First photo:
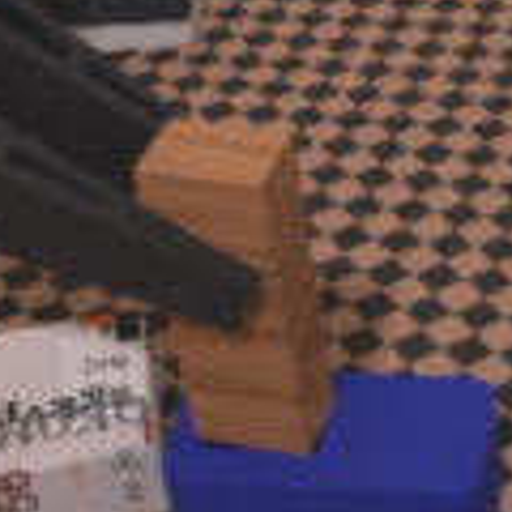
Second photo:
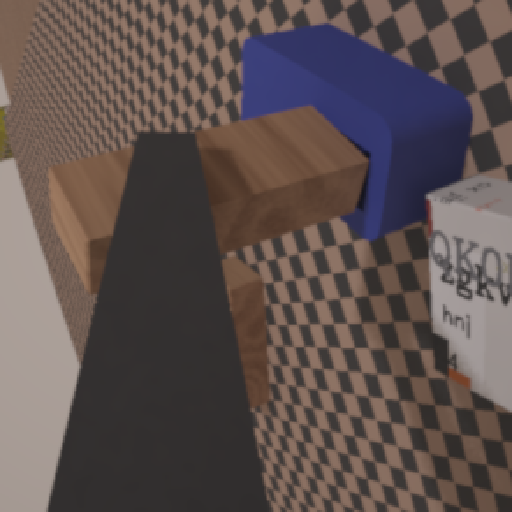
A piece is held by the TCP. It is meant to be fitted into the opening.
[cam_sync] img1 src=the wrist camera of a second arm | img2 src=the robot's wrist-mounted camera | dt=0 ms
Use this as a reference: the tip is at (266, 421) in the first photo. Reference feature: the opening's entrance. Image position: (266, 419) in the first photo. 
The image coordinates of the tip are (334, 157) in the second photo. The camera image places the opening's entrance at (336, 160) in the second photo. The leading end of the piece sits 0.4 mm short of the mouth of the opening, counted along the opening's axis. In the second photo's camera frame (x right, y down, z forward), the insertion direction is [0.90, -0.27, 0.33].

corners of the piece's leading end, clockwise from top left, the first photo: (228, 388), (331, 405), (306, 456), (200, 437)
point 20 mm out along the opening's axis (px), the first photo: (251, 339)
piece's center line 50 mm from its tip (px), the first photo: (225, 210)
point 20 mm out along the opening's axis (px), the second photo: (261, 182)
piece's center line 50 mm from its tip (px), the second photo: (128, 213)
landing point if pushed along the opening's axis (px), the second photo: (335, 156)
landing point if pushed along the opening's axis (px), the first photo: (266, 423)
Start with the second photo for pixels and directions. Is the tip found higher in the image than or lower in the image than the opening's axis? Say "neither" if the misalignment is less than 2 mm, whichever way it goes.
neither
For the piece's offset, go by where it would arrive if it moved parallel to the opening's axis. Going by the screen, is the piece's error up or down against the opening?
The error is up on the screen.
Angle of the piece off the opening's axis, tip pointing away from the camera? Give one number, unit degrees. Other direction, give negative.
1
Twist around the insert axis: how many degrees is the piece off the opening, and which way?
10°, clockwise
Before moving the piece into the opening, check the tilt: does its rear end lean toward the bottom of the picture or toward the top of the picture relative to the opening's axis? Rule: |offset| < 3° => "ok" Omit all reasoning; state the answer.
ok
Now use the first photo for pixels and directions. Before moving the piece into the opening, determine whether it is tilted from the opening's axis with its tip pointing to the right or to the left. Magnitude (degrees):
0°
